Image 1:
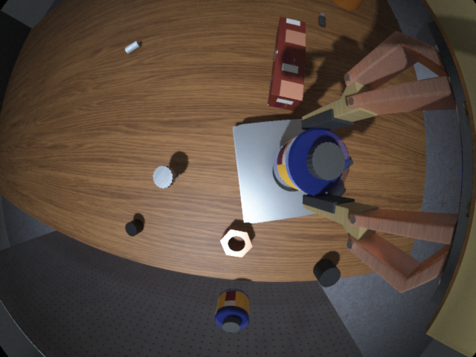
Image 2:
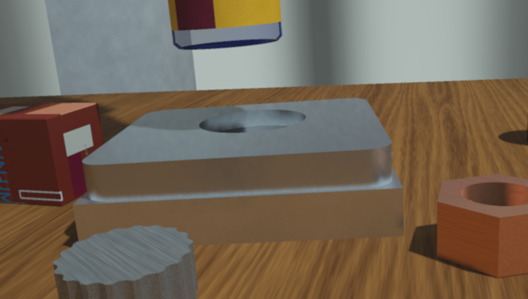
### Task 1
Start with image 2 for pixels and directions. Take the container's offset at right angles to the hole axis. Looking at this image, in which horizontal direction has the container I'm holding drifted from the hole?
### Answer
To the left.
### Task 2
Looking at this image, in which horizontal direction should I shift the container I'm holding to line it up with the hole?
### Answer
To the right.
